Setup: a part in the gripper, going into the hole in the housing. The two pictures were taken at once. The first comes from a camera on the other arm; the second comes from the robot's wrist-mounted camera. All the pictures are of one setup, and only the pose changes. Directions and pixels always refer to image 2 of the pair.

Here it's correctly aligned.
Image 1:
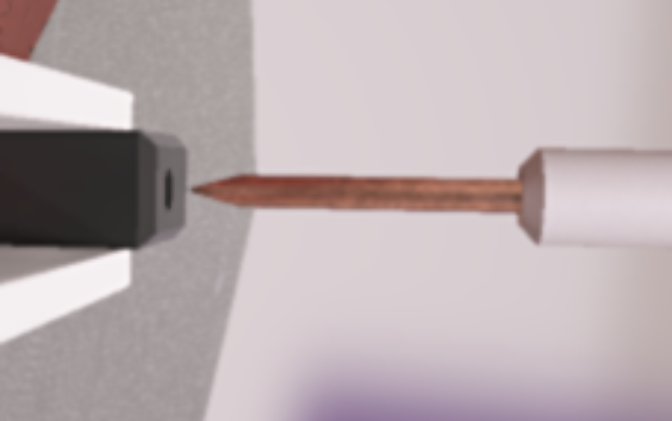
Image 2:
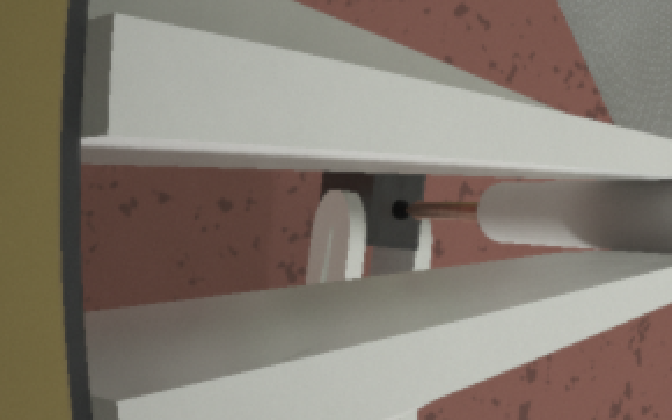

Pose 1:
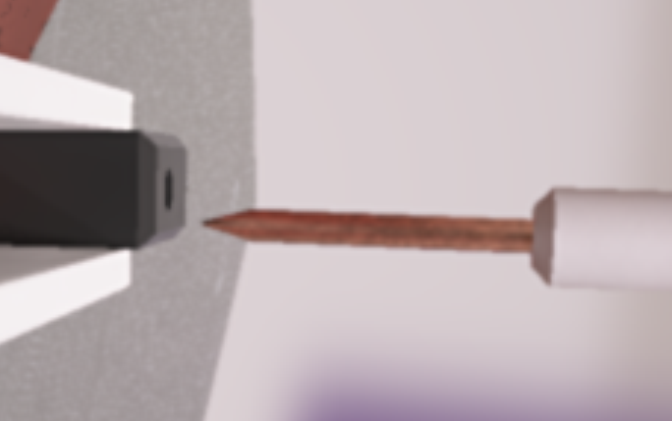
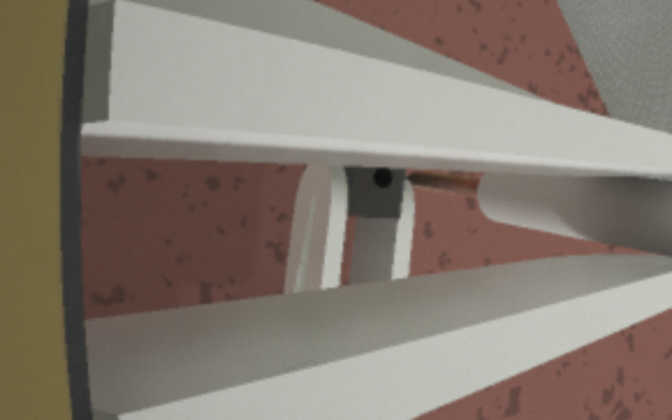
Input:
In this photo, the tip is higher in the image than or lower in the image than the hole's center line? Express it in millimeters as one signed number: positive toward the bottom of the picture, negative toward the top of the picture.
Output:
0.2

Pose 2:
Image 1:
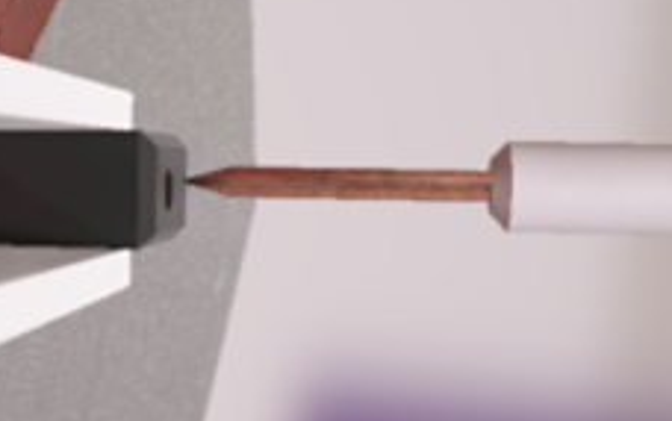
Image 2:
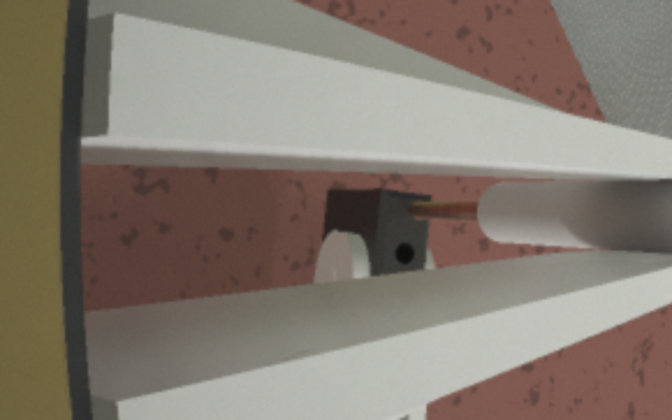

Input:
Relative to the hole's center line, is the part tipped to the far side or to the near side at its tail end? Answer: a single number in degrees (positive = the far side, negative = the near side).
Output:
0

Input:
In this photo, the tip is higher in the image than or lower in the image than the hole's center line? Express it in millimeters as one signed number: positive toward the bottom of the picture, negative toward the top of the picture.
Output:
-9.1

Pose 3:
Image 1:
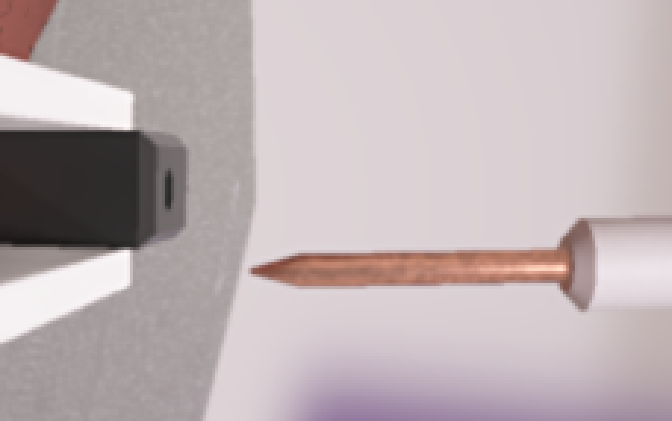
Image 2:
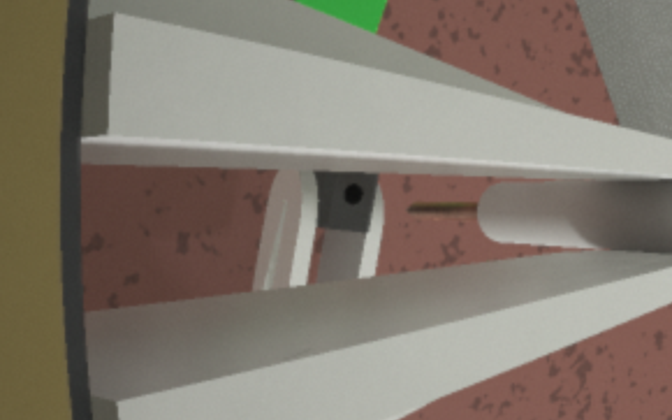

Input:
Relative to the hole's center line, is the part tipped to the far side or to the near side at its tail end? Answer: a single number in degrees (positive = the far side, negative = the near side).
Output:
-4

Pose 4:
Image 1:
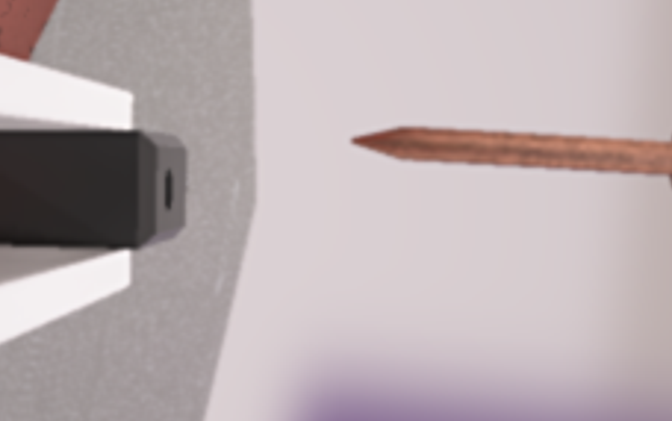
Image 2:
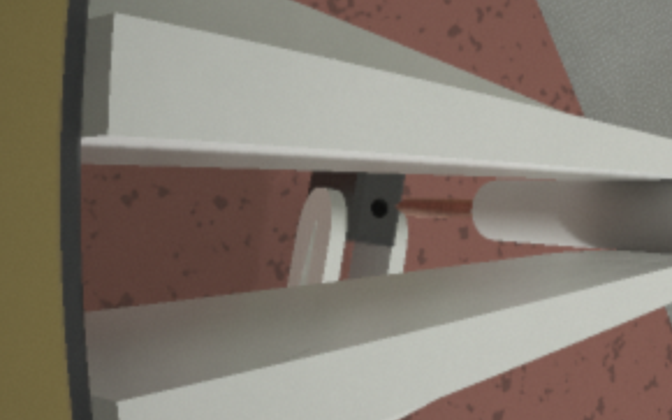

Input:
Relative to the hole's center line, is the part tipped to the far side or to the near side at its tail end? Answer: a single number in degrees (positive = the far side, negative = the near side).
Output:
2

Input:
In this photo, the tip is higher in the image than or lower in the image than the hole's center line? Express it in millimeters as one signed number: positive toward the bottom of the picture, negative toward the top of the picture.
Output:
-0.4

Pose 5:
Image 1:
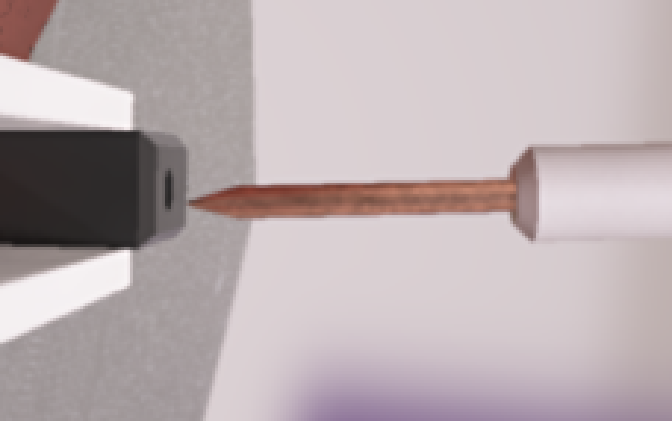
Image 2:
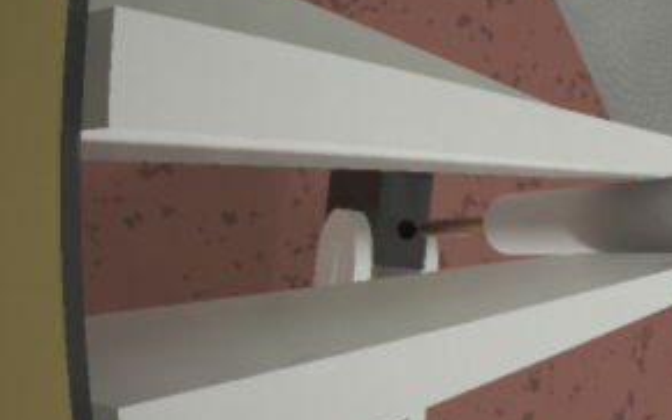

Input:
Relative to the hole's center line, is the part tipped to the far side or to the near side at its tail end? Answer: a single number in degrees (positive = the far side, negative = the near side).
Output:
-2

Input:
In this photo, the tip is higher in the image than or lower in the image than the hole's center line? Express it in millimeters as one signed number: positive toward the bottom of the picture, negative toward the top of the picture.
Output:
-0.2
